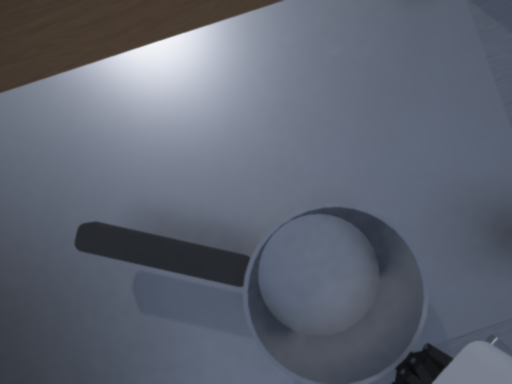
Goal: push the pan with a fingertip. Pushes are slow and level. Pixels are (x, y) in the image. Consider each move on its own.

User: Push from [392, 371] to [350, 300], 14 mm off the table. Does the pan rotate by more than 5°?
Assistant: Yes

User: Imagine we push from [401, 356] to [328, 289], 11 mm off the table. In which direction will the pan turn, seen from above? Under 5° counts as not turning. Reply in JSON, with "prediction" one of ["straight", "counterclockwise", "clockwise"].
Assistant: {"prediction": "straight"}

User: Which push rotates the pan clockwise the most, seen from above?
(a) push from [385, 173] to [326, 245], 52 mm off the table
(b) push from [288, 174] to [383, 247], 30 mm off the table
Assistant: (b)
